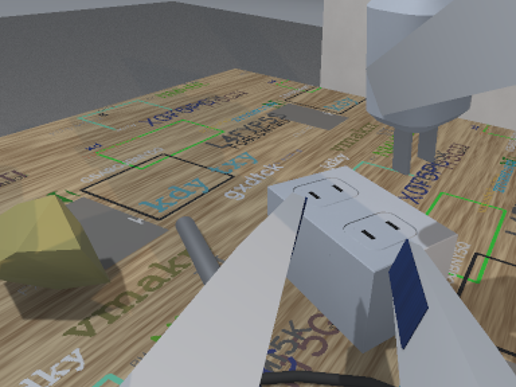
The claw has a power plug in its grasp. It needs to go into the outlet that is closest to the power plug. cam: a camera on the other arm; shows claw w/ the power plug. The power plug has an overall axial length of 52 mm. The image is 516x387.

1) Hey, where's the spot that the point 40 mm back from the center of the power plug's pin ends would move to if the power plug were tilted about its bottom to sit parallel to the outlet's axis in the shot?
(435, 38)

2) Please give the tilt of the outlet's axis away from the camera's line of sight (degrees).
58°

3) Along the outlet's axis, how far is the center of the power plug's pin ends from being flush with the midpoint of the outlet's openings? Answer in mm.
32.3 mm

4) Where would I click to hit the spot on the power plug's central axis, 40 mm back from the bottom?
(423, 39)

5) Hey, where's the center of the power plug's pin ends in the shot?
(413, 166)

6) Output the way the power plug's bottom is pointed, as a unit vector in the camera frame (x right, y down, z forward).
[0.01, 0.82, 0.58]

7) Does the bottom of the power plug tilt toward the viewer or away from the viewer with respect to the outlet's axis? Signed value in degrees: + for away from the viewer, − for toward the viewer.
3

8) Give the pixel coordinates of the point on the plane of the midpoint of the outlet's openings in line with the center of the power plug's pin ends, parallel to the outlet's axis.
(399, 245)

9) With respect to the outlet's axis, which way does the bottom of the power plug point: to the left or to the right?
right

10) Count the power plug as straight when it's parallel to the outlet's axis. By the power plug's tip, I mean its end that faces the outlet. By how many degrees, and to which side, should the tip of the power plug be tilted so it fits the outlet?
5° to the left

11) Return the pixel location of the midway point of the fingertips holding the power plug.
(417, 78)

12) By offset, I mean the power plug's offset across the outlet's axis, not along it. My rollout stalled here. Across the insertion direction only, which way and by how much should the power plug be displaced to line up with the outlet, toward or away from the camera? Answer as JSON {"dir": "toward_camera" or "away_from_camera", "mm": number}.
{"dir": "away_from_camera", "mm": 8.4}

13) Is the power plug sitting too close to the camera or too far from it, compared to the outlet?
Too close
